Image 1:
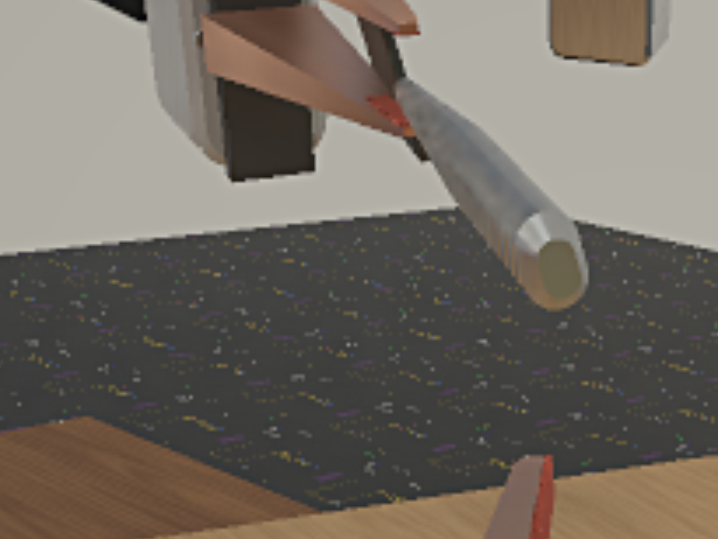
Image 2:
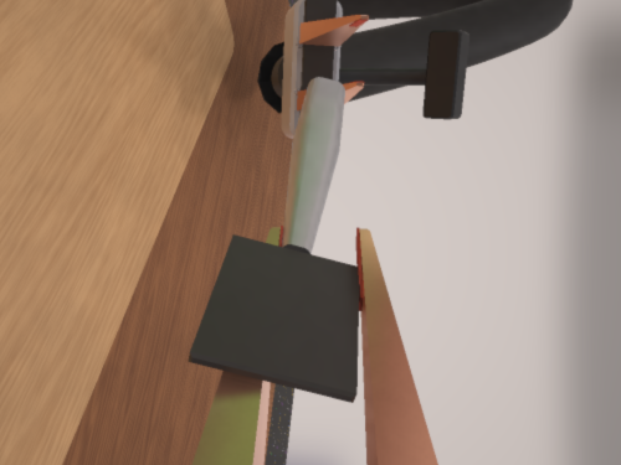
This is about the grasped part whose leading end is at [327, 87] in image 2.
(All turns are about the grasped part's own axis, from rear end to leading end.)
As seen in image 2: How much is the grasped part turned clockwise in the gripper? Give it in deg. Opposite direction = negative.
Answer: 14

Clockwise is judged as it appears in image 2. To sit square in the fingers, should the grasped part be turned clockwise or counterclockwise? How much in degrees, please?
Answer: Counterclockwise, 14 degrees

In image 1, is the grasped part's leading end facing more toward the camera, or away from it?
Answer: Toward

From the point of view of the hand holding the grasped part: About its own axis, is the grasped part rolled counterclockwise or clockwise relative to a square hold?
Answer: Clockwise
